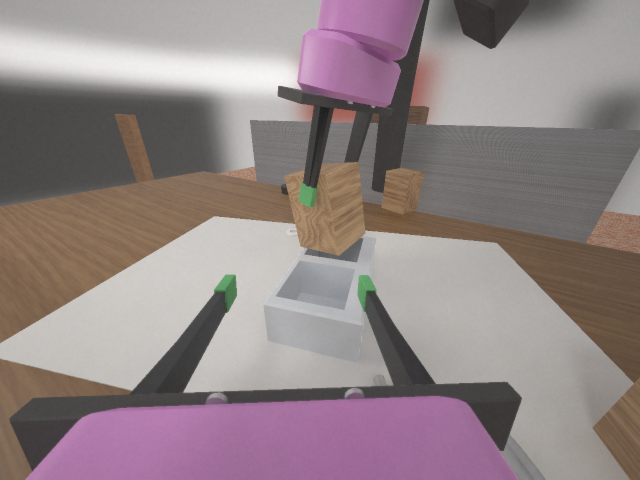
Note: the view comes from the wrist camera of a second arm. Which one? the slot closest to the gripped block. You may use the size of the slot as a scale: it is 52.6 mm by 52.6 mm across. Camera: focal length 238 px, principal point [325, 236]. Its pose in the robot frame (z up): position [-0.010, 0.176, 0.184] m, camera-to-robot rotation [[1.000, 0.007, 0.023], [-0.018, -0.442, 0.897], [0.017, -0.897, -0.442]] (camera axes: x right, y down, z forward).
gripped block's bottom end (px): [333, 240]
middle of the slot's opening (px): [335, 245]
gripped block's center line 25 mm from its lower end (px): [329, 218]
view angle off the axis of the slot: 62°
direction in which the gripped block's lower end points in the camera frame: [0.16, 0.90, 0.42]
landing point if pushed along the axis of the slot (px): [332, 245]
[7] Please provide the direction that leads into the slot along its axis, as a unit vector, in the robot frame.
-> [0.00, 0.00, -1.00]
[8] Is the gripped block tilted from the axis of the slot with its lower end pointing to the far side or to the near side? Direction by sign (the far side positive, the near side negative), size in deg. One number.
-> -1
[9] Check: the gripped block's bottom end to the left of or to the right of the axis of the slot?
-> left
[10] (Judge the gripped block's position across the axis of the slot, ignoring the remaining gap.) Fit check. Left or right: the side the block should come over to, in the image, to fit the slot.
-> Right
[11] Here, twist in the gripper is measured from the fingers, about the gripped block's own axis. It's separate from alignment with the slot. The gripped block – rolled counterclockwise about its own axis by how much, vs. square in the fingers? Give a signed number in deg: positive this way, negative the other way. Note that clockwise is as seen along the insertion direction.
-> -1
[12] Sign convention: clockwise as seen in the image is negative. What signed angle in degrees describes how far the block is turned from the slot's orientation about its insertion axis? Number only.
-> -23
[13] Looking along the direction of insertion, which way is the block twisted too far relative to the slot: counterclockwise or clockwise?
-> clockwise
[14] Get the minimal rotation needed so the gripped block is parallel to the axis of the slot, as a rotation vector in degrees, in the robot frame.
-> [2, 10, 0]
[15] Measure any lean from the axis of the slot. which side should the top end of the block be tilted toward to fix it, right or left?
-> right
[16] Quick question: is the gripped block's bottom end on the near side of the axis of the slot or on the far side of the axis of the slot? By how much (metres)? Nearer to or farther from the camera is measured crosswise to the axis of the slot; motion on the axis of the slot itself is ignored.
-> 0.0010 m to the far side
